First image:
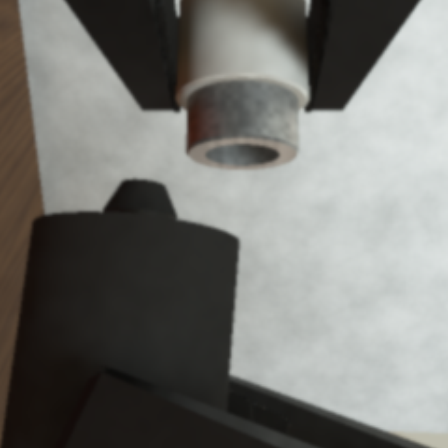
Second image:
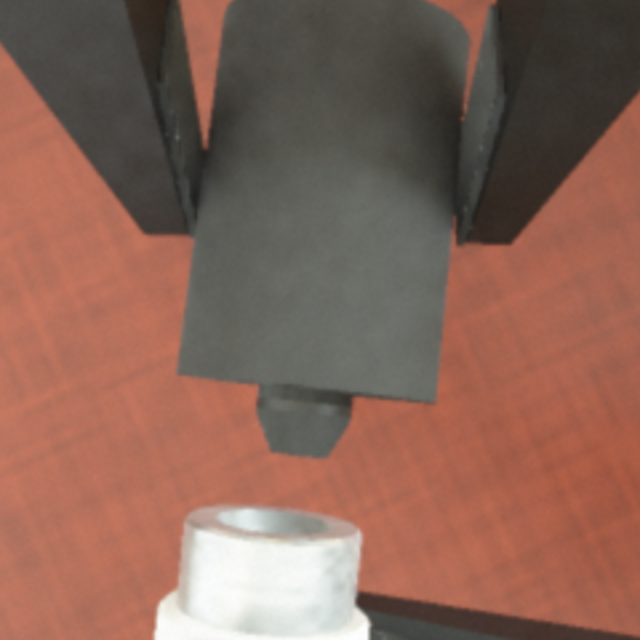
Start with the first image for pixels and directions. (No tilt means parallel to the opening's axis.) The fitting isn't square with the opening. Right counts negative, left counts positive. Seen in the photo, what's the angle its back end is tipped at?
4°

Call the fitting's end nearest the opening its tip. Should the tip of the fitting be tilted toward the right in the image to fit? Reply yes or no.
no

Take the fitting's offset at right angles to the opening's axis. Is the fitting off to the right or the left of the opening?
It's off to the left.

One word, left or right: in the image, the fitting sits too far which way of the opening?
left

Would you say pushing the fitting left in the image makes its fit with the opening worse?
Yes
